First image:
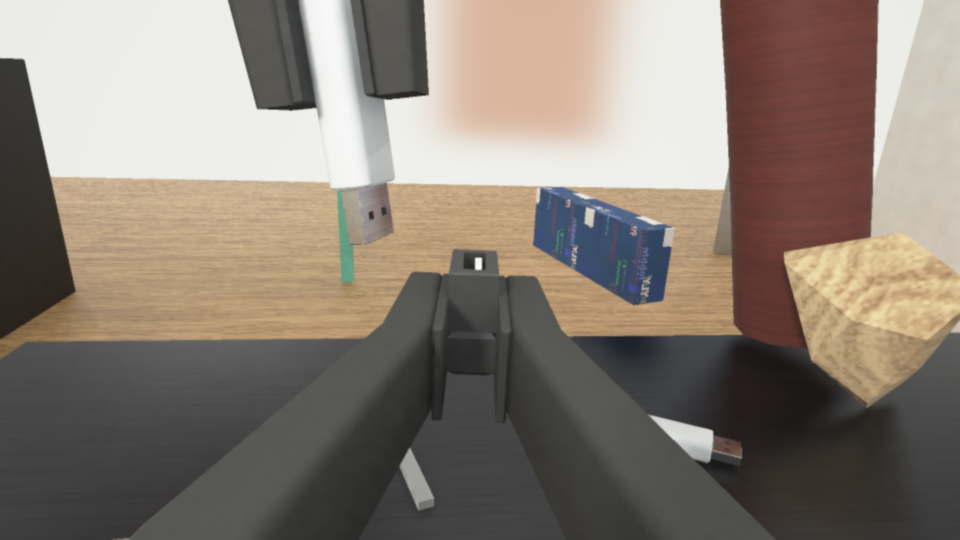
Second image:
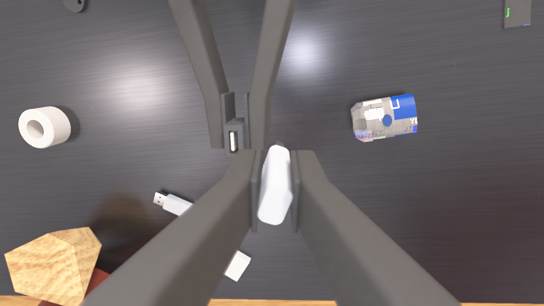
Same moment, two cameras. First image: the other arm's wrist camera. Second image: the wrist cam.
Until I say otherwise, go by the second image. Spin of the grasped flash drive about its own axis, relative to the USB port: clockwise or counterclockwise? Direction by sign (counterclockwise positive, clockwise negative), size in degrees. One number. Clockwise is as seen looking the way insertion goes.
-20.7
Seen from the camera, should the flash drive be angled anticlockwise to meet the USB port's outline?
Yes
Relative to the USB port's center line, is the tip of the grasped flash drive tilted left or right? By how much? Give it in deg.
Left, 8.3°
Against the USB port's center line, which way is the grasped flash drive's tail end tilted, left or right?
Right
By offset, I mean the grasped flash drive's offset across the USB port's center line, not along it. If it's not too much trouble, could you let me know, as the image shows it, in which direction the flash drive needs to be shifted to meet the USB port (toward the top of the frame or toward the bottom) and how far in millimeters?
Toward the top of the frame, 3.4 mm
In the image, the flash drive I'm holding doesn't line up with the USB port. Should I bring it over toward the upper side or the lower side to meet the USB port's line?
upper
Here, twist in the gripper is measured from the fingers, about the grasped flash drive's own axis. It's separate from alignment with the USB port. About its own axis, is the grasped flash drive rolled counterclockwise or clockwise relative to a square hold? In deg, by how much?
Clockwise, 18.1°
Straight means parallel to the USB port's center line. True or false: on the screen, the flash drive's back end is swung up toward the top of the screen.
False
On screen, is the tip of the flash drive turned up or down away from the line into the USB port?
up
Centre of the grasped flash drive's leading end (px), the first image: (372, 238)
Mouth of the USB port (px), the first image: (474, 260)
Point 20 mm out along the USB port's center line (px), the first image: (478, 168)
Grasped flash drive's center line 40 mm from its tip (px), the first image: (342, 48)
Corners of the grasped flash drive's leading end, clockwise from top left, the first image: (349, 245), (378, 233), (394, 232), (367, 244)
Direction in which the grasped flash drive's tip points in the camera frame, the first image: [0.10, 0.96, 0.25]
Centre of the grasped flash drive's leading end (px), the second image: (276, 152)
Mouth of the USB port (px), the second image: (233, 142)
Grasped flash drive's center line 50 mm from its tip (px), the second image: (275, 200)
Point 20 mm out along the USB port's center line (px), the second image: (221, 153)
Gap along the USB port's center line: 3.0 mm
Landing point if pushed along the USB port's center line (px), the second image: (276, 150)
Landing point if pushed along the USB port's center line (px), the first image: (373, 251)
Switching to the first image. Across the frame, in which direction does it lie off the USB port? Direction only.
left
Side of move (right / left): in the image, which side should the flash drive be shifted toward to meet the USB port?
Right
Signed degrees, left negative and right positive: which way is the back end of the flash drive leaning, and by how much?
-7.9°
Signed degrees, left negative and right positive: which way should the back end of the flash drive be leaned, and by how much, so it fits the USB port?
+7.9°
